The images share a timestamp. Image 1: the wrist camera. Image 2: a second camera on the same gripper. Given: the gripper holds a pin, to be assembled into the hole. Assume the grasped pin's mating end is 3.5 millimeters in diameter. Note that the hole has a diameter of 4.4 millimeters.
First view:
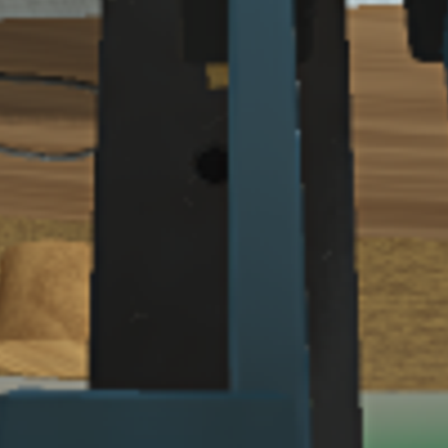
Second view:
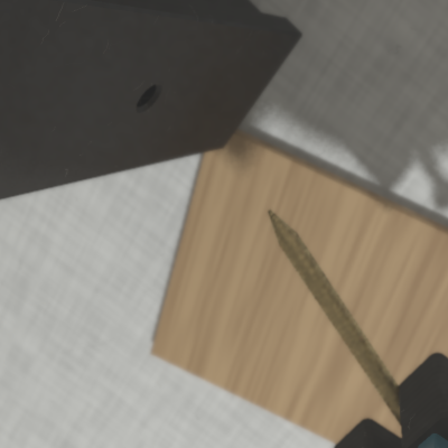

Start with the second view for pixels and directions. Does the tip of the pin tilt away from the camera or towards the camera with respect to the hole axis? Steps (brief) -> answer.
If it were straight, the pin would be seen about 81° from end-on
It's seen about 86° from end-on
Its back end leans 86 - 81 = 5° away from the camera, so its tip points towards the camera
=> towards
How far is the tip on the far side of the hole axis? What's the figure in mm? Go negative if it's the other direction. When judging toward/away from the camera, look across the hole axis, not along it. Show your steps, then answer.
The second view: tip at (268, 210), hole at (149, 98)
The first view: tip at (210, 88), hole at (215, 163)
Let g be the gap along the axis, d the offset away from the second view's camera, and s the offset downward in the second view
s ≈ -0.1 mm
In the second view it looks 22.7 mm out along the axis: 0.94 g + 0.35 d = 22.7
In the first view it looks 7.8 mm out along the axis: 0.34 g + 0.87 d - 0.36 s = 7.8
Solving: g = 24.4 mm, d = -0.6 mm
=> -0.6
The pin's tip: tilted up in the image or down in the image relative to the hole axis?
up
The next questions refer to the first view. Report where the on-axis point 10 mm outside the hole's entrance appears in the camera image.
(214, 133)
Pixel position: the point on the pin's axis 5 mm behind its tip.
(222, 70)
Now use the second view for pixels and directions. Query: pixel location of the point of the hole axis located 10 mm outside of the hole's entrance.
(198, 144)
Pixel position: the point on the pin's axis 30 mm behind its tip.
(373, 367)
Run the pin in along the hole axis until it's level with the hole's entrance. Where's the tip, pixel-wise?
(147, 96)
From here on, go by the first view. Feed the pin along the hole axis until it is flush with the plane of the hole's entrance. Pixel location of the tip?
(212, 169)
